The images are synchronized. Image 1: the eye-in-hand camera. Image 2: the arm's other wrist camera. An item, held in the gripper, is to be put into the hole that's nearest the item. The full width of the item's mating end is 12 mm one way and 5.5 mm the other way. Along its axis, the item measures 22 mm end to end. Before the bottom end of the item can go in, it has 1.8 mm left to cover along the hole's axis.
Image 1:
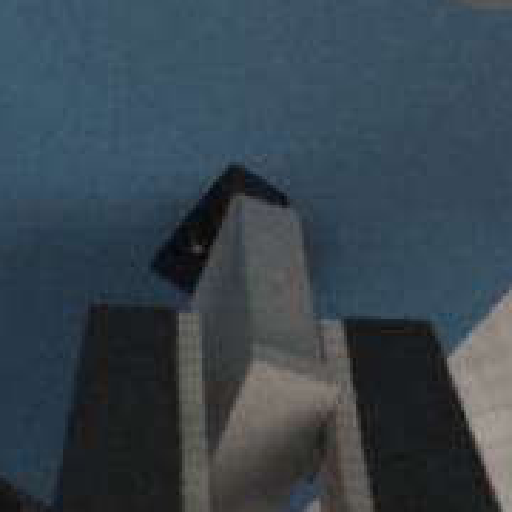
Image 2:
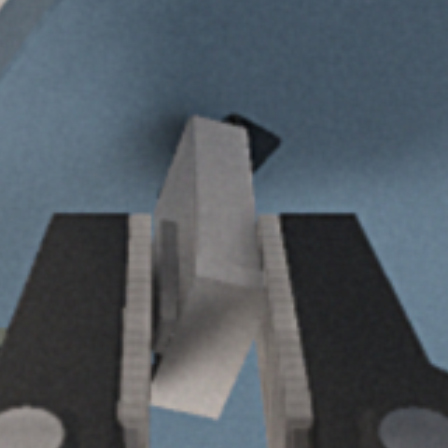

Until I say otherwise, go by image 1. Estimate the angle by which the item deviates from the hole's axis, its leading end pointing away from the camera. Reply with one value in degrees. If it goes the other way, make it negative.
-3
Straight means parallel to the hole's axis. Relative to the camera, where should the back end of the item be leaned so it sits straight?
Toward the camera
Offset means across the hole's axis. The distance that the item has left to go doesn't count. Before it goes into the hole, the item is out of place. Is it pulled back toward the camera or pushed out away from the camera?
Pushed out
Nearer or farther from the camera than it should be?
farther
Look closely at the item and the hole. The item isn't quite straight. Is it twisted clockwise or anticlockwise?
anticlockwise
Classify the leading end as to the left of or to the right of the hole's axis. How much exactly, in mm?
1.7 mm right
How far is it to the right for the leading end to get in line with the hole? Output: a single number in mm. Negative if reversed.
-1.7
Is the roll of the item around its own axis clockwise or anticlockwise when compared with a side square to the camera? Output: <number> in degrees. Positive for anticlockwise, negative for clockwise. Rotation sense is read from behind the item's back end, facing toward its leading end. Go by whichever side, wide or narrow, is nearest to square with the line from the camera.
-24
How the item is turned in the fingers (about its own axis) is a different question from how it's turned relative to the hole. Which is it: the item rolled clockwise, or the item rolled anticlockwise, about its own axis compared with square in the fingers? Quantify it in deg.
17° clockwise
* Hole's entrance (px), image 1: (218, 233)
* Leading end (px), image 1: (242, 259)
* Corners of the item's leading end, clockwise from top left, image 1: (234, 190), (298, 210), (250, 325), (188, 306)
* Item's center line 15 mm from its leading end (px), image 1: (256, 383)
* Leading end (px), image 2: (199, 171)
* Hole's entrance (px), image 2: (218, 169)
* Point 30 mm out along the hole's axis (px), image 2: (235, 446)
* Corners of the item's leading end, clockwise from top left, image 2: (190, 112), (248, 127), (207, 227), (152, 214)
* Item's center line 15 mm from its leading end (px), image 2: (204, 287)
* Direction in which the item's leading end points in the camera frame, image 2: [0.00, -0.44, 0.90]
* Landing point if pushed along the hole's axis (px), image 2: (198, 159)
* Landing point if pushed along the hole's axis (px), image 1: (241, 247)
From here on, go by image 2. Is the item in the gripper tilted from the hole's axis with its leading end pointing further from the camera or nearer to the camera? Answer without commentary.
Further
